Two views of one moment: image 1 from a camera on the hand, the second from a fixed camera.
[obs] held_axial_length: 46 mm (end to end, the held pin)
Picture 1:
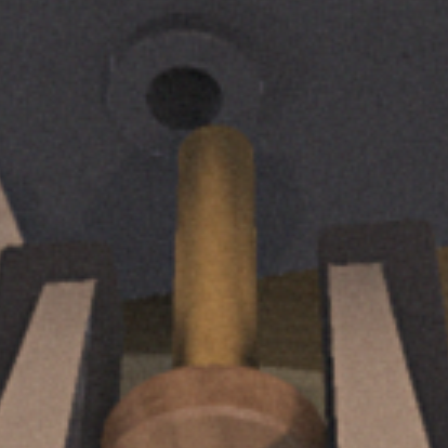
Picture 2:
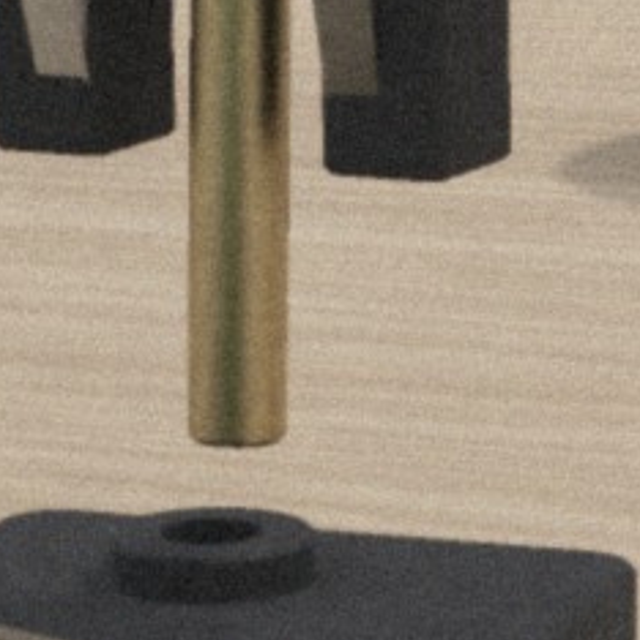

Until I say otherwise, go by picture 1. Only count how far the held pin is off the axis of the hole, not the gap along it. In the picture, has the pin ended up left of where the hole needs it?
No
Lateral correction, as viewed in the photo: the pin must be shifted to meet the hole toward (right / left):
Left
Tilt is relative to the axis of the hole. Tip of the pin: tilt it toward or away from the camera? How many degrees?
Toward, 3°
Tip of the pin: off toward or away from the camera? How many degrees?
Away, 3°
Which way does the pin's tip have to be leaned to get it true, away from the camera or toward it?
Toward
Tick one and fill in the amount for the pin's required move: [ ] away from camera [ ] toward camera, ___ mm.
Toward camera, 1.0 mm
